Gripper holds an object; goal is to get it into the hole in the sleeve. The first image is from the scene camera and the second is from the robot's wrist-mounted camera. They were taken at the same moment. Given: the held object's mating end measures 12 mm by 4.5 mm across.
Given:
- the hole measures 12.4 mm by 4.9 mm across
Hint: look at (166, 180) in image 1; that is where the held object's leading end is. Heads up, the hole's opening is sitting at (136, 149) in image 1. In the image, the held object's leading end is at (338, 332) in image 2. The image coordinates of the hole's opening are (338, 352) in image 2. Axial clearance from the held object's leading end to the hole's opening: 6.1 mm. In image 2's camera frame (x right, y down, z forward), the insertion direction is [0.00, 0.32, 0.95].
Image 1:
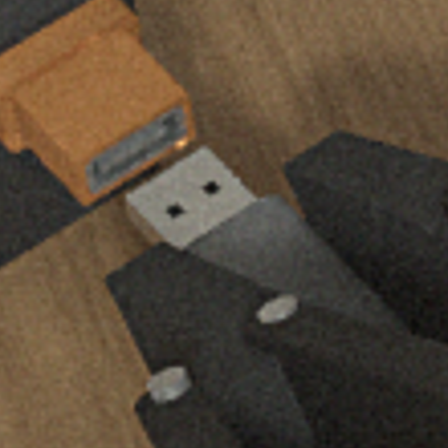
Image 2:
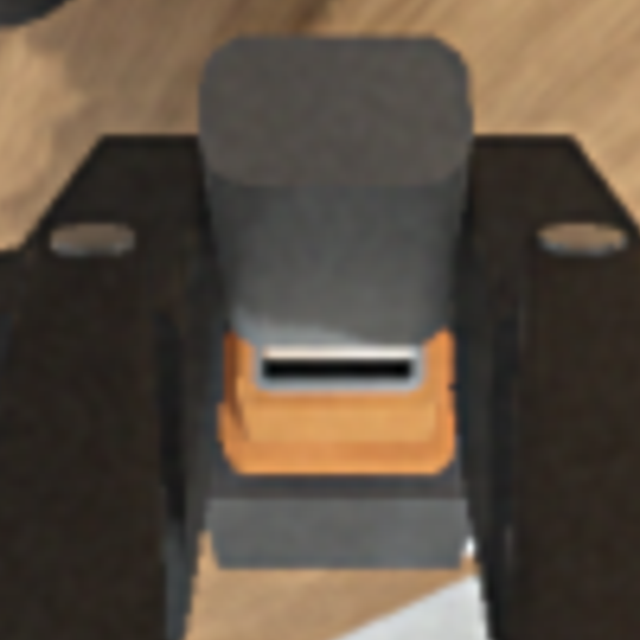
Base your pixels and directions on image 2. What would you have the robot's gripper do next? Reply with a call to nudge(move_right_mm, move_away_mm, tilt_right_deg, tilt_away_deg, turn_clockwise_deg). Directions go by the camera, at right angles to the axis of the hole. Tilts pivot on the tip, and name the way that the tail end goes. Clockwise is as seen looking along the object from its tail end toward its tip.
nudge(0.0, 0.1, 0, 0, 0)
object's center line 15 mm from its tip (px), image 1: (241, 259)
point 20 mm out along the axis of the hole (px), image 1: (236, 254)
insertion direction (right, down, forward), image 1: [-0.64, -0.66, 0.40]
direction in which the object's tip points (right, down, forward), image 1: [-0.64, -0.65, 0.40]
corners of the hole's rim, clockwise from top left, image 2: (264, 323), (412, 323), (412, 380), (263, 380)
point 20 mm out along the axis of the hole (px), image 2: (338, 279)
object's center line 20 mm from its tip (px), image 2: (337, 255)
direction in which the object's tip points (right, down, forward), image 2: [0.00, 0.32, 0.95]
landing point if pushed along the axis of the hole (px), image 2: (338, 352)
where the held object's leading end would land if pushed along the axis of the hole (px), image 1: (136, 149)
